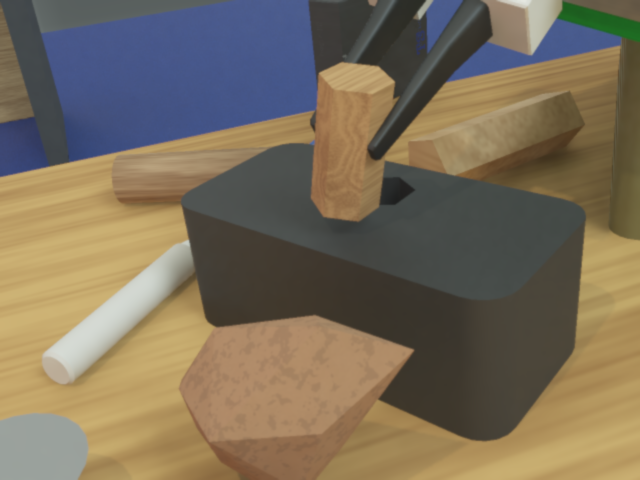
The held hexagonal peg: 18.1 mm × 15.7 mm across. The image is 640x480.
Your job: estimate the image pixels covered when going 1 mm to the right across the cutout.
3.5

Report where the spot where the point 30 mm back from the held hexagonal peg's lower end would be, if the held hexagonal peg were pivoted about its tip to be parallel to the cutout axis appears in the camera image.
[334, 93]

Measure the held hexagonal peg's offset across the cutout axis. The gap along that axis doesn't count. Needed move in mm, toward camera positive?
-19 mm

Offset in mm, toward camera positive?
19 mm

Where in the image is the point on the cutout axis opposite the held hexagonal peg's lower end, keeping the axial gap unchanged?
[378, 169]

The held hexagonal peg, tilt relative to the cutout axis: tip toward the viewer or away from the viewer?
Away

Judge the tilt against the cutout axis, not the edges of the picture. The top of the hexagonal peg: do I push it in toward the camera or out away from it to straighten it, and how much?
Out away from the camera, 7 degrees

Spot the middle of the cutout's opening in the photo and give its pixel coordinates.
[379, 190]

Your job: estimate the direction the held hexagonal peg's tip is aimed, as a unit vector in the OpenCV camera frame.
[-0.06, 0.81, 0.59]

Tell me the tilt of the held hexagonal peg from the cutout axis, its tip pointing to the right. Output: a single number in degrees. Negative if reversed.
-9

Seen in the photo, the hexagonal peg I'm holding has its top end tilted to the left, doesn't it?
No

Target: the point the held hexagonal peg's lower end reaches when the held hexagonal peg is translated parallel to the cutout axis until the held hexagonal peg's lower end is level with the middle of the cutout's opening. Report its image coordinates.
[346, 224]

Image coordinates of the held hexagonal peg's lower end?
[344, 202]

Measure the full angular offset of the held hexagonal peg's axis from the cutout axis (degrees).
12°
